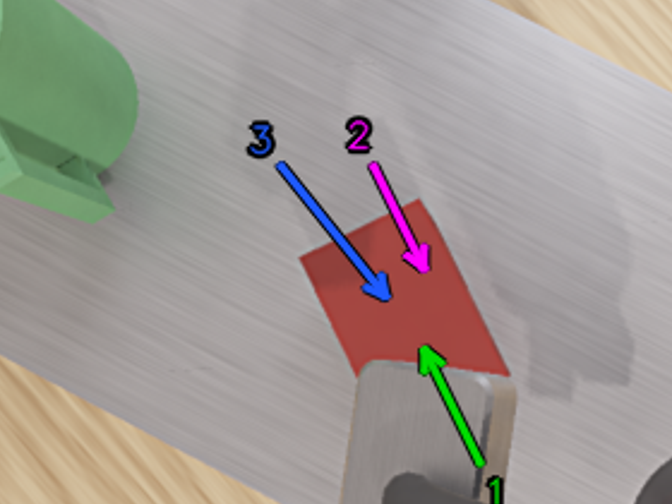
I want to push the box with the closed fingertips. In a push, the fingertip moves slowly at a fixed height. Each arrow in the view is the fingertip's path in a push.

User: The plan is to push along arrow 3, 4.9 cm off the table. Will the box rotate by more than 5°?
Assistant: No.
